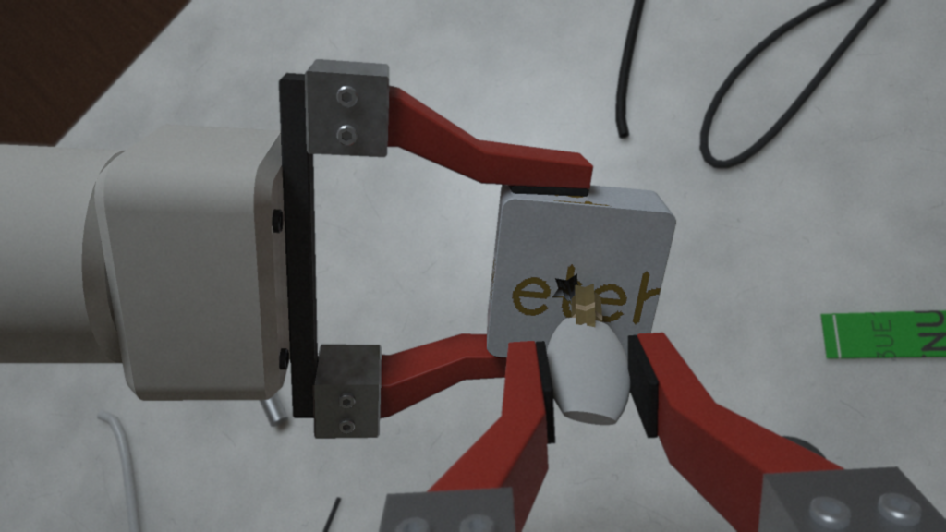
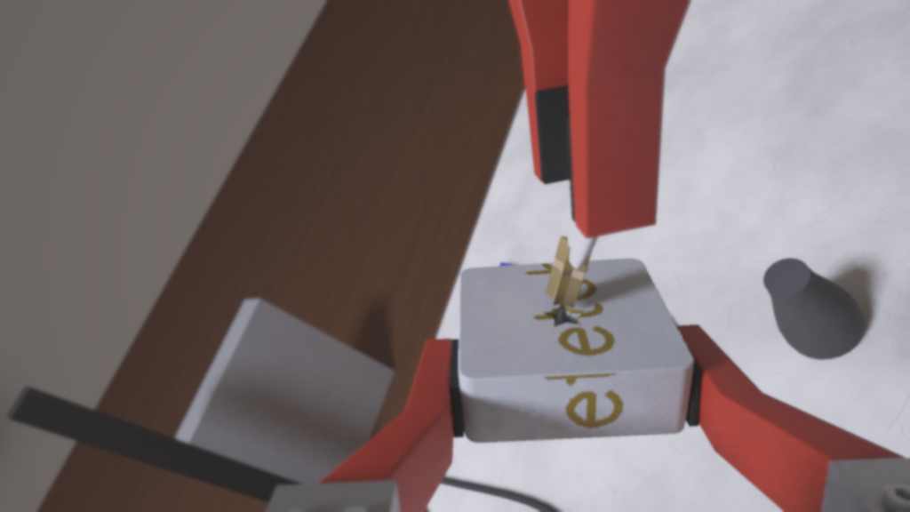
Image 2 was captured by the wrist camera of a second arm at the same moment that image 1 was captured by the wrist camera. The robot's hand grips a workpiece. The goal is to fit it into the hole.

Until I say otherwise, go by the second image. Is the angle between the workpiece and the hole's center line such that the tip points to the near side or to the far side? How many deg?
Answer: 3 degrees to the far side
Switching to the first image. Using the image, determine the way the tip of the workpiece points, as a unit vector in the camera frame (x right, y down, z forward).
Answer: [0.12, -0.59, 0.80]
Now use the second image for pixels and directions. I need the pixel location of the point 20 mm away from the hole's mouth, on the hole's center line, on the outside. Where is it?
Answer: x=566, y=228
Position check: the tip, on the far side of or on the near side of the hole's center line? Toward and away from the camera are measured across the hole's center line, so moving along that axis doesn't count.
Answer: Far side
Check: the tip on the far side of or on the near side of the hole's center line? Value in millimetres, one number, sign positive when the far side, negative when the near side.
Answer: +4
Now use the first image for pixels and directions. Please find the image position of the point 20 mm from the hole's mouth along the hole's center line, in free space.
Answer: x=578, y=330
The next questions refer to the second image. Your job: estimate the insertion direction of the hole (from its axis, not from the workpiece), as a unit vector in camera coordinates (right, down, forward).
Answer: [0.08, 0.87, 0.48]
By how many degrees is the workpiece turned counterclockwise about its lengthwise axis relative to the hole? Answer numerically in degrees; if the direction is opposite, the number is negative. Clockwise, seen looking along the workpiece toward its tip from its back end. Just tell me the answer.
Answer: -3
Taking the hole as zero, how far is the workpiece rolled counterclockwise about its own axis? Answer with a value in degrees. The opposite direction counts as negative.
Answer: -3
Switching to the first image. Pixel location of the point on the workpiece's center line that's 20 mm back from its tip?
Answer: x=587, y=351
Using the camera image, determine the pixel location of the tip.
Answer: x=585, y=293
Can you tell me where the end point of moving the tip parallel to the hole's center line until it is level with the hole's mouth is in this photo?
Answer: x=584, y=290
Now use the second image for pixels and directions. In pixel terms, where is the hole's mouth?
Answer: x=565, y=315
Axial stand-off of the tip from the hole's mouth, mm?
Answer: 2 mm
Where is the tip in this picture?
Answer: x=561, y=298
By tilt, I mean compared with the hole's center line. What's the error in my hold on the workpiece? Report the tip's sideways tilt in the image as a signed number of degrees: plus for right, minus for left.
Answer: -13°
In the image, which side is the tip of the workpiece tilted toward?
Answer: Left
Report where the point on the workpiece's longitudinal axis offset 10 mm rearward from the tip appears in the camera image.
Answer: x=573, y=259
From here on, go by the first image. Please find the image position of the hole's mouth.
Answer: x=568, y=289
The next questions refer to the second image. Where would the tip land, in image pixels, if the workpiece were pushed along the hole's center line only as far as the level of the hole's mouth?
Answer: x=561, y=305
